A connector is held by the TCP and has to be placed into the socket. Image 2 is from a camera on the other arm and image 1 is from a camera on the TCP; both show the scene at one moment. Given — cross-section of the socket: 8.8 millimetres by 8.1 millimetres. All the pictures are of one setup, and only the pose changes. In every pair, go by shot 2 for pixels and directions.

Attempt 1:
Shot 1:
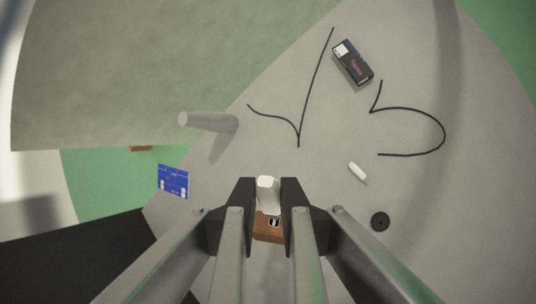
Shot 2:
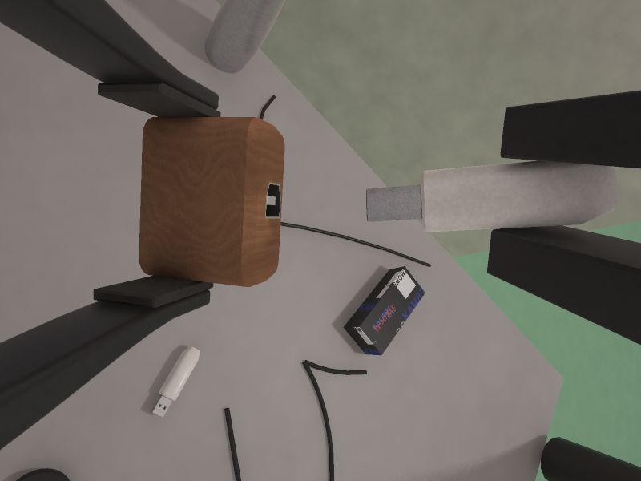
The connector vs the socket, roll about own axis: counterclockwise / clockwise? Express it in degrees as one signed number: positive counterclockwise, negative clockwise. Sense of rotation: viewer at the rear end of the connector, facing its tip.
0
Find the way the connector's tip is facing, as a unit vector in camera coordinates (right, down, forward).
[-0.96, 0.04, 0.28]
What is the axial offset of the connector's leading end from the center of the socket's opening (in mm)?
24.9 mm

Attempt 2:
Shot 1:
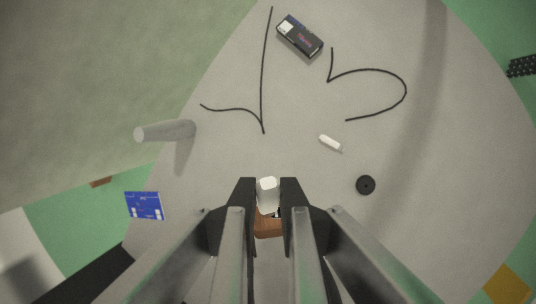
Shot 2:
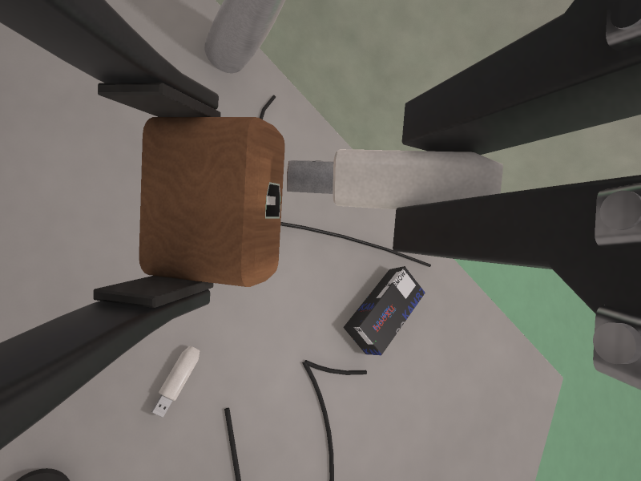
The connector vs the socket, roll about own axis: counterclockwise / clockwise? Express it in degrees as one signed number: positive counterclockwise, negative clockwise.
8
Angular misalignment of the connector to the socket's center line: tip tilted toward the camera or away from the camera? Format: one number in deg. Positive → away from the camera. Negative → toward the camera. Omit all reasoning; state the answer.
1
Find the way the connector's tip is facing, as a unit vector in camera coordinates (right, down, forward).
[-0.95, -0.08, 0.29]
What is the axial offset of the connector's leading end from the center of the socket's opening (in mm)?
4.6 mm

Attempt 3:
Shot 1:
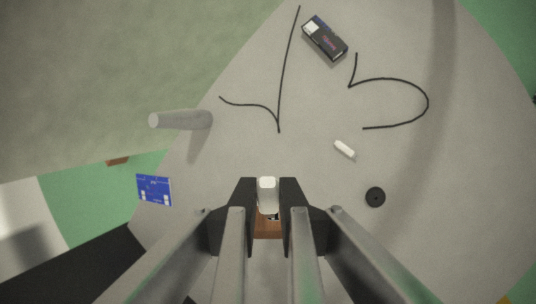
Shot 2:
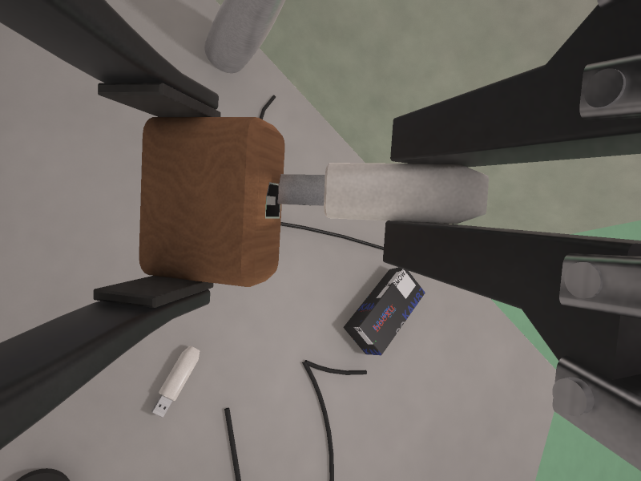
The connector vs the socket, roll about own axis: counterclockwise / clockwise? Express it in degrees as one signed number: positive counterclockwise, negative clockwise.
0
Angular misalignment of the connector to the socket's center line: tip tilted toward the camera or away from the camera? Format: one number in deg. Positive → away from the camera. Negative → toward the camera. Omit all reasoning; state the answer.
-1
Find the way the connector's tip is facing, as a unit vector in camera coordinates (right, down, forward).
[-0.96, -0.06, 0.26]
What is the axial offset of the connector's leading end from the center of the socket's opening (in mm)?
2.2 mm

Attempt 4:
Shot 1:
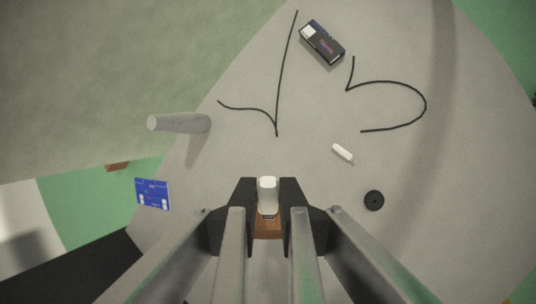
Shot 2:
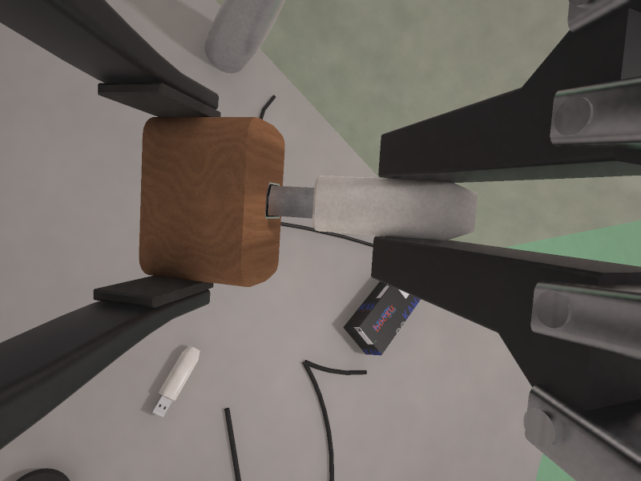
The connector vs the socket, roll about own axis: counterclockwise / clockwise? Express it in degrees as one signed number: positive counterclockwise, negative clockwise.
0
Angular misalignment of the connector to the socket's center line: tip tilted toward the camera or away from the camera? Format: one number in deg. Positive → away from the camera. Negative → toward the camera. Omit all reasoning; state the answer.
0
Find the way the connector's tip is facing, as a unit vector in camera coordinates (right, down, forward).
[-0.96, -0.08, 0.27]
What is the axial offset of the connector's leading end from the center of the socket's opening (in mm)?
0.2 mm

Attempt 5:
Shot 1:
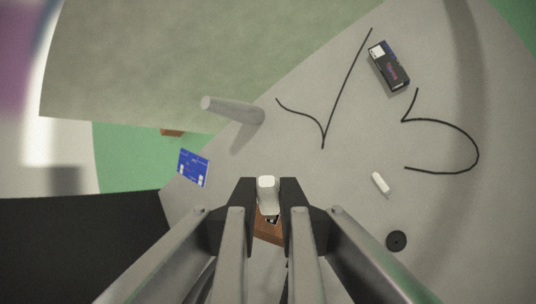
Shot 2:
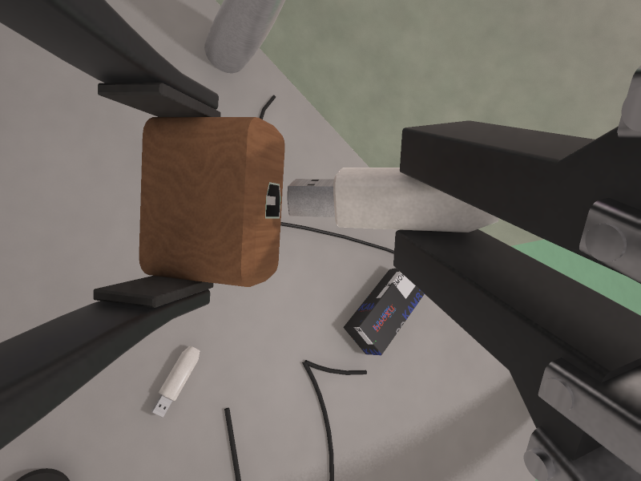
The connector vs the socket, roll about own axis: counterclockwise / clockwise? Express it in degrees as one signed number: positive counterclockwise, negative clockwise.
22
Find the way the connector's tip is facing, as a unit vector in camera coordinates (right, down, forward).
[-0.96, -0.05, 0.28]
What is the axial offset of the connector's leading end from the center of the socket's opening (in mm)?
4.9 mm

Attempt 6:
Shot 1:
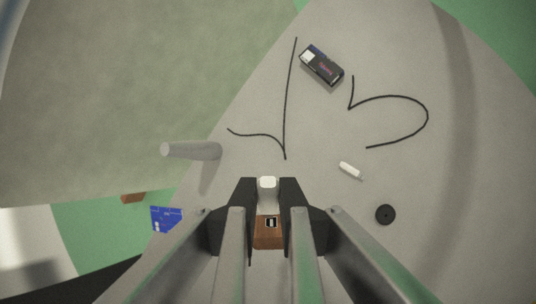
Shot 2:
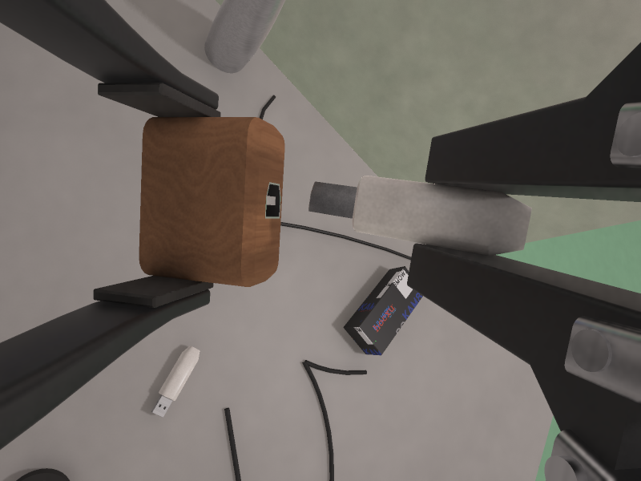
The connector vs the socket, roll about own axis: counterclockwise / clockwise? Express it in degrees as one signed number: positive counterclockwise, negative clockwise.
0
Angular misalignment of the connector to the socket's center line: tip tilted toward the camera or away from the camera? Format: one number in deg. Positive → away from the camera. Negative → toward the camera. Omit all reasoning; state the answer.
8
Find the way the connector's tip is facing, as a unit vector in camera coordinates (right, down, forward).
[-0.90, -0.18, 0.40]
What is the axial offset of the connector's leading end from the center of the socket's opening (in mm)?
10.8 mm
